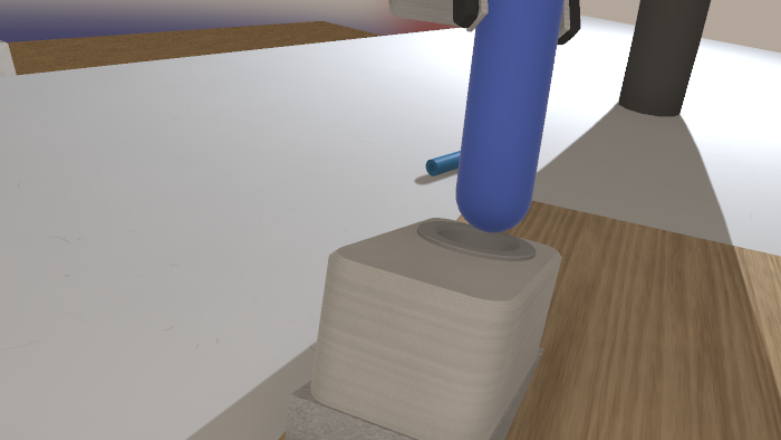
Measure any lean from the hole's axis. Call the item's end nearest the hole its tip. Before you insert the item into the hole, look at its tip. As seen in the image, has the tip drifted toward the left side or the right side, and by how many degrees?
The right side, 4 degrees
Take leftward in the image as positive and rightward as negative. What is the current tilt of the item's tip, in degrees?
-4°
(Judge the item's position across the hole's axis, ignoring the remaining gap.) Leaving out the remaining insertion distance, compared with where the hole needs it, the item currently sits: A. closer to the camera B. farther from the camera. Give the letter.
B
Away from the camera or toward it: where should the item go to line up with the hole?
Toward it
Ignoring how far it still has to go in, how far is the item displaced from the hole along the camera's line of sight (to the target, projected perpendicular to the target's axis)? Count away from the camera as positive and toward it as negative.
+6.2 mm
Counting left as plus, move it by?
3.4 mm
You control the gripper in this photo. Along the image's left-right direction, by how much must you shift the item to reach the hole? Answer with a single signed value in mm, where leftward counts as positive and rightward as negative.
+3.4 mm
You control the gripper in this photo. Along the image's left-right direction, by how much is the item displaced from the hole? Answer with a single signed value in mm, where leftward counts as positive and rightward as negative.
-3.4 mm
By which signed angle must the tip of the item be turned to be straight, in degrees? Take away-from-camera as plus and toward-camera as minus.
-2°
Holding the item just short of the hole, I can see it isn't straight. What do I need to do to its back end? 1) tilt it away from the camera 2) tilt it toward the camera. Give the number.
1
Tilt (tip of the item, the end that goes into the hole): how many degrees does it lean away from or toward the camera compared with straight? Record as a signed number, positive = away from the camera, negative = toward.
2°
